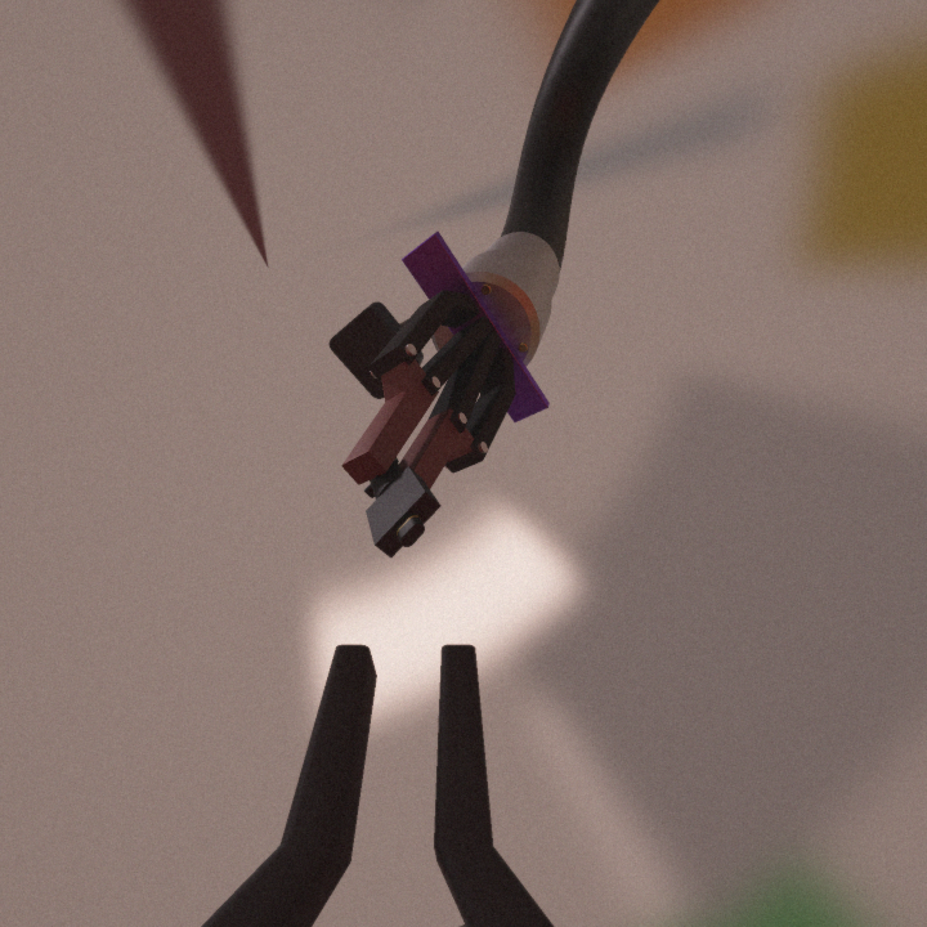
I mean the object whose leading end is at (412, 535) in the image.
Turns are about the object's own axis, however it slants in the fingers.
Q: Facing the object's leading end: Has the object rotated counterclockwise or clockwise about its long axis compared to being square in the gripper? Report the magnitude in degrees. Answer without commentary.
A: 8.0 deg counterclockwise
